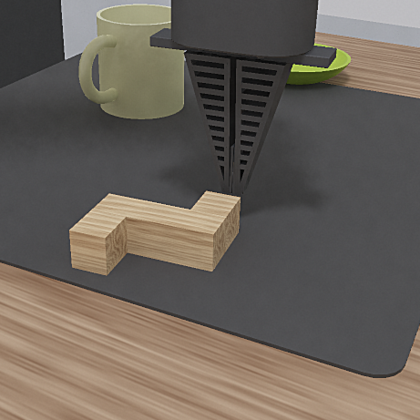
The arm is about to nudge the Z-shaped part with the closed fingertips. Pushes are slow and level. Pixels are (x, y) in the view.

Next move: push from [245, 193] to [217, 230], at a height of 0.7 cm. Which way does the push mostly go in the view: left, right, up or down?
down

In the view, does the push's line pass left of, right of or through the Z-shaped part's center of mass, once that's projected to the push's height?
Right of it

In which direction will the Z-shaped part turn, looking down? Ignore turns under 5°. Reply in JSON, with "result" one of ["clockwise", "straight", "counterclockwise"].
{"result": "clockwise"}
